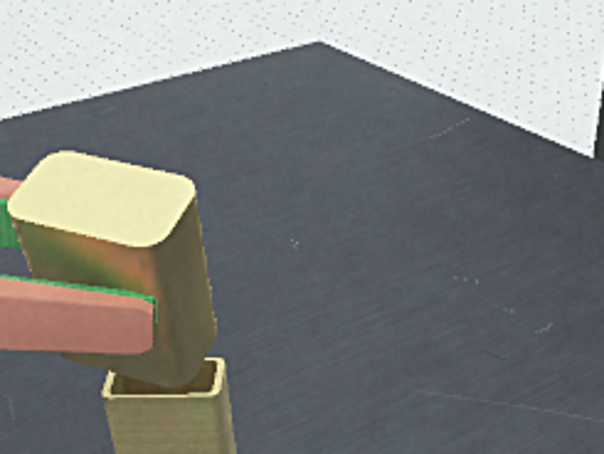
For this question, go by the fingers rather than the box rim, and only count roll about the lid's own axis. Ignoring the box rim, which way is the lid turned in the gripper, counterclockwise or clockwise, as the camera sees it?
It's turned clockwise in the gripper.
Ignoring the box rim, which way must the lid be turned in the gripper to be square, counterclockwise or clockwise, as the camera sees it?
It must be turned counterclockwise in the gripper.
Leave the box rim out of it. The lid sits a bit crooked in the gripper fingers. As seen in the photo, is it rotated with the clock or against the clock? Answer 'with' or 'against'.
with
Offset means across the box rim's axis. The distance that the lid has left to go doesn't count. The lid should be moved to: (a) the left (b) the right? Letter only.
b
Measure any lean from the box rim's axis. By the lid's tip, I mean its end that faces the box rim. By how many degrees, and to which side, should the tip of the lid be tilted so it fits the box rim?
2° to the left
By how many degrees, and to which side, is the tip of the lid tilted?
2° to the right
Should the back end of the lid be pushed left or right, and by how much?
Right, 2°
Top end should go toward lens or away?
away
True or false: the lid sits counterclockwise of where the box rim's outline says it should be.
False.
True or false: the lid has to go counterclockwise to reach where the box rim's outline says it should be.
True.
